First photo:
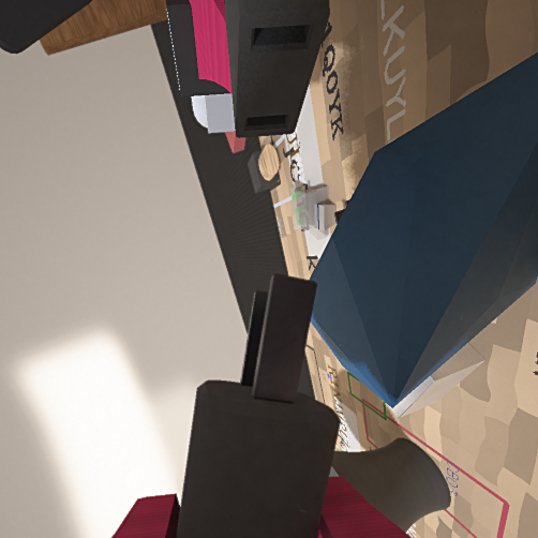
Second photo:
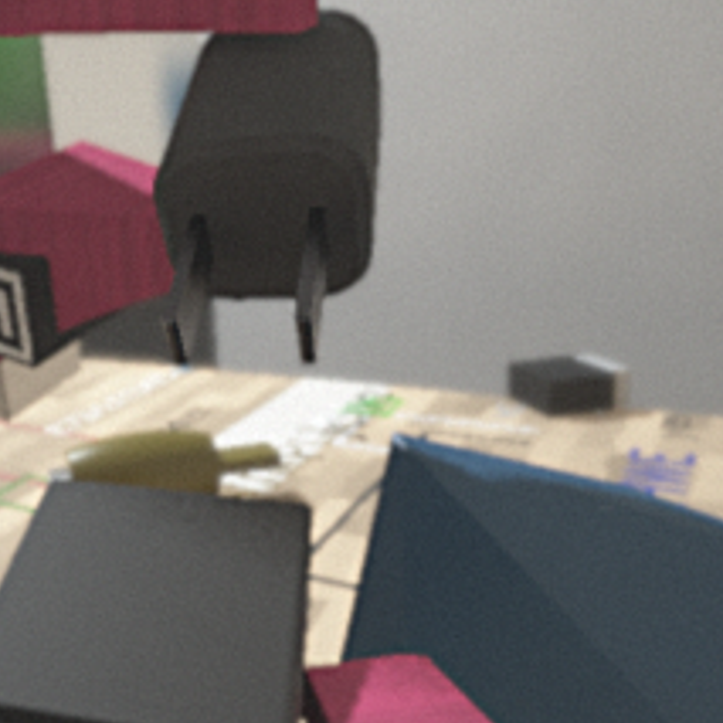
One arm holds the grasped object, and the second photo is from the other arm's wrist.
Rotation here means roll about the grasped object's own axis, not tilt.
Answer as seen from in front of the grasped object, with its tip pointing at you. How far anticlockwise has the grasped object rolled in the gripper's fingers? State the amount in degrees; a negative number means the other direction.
5.4
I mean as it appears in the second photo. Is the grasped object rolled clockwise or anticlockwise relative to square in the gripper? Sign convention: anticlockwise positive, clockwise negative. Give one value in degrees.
5.4
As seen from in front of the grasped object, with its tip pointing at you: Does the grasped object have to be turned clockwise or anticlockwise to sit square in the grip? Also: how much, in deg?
5.4° clockwise
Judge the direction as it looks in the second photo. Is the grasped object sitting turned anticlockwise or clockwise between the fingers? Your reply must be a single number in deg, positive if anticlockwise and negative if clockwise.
5.4
